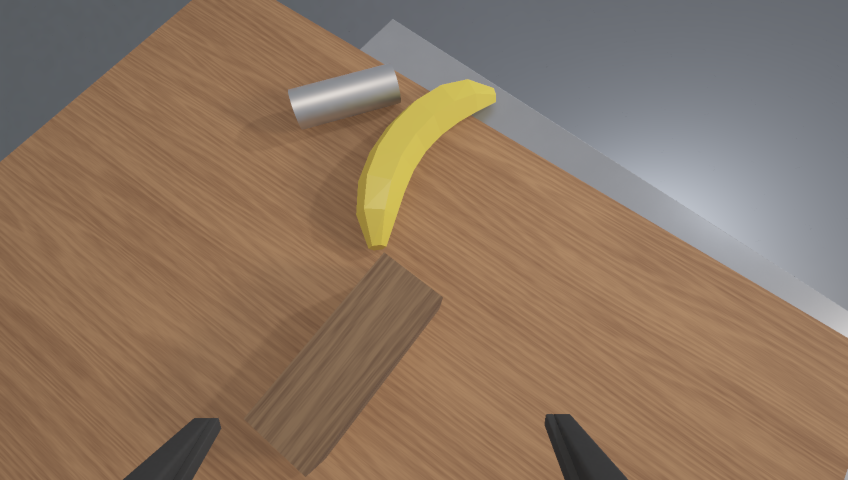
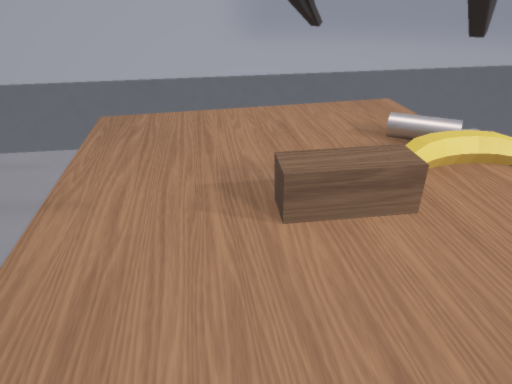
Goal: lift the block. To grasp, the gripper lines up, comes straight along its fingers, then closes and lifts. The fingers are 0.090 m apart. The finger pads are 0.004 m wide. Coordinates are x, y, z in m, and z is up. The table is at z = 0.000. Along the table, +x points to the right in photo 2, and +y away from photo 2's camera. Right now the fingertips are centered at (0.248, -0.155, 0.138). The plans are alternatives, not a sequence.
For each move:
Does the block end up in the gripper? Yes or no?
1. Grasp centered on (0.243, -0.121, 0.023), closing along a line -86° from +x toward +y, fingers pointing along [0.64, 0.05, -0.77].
Yes
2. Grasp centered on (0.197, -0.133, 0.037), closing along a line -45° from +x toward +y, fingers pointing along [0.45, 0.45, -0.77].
No
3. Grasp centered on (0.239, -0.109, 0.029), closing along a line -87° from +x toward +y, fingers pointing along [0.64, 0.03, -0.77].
Yes
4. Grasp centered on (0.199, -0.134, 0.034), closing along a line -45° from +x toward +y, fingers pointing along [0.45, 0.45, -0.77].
No
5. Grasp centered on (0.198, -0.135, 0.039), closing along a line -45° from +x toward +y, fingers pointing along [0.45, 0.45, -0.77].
No
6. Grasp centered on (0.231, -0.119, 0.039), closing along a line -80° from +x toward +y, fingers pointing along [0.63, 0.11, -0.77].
Yes
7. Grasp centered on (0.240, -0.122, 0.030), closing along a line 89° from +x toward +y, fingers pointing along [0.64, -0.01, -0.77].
Yes
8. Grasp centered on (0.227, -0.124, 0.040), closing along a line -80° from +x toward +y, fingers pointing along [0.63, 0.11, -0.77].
Yes
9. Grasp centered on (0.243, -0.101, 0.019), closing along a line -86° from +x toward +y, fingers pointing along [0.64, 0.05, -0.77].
Yes
